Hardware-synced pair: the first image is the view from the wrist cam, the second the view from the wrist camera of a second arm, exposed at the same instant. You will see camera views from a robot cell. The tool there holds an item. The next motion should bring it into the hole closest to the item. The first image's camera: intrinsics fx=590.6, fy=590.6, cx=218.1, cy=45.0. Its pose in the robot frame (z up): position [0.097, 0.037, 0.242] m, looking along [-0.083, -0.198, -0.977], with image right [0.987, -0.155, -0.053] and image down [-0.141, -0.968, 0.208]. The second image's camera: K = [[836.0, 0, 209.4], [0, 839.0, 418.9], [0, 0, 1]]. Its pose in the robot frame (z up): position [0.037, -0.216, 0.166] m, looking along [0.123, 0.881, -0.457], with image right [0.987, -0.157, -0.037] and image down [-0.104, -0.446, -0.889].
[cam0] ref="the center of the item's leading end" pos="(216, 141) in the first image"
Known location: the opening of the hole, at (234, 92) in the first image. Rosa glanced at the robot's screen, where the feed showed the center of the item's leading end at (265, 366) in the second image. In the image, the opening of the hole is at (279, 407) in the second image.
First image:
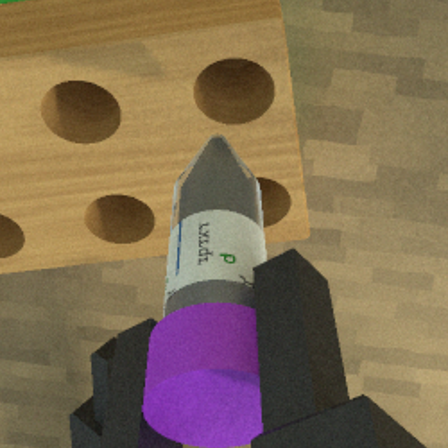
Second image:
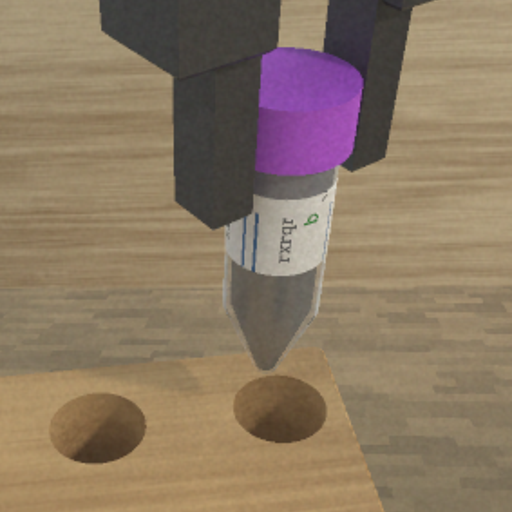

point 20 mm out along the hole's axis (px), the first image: (236, 133)
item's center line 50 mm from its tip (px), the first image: (217, 292)
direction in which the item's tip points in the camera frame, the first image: [0.00, -0.52, 0.85]
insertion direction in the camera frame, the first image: [0.00, -0.52, 0.85]
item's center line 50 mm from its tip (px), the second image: (280, 192)
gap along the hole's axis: 19.0 mm
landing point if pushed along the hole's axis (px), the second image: (260, 417)
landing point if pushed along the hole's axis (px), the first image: (216, 102)
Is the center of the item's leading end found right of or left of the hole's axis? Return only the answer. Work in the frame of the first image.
left
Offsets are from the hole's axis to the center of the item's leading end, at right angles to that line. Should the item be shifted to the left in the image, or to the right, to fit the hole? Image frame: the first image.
It should be shifted to the right.
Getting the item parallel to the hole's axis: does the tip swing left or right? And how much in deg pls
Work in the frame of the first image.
0 deg
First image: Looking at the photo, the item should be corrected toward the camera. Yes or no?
Yes
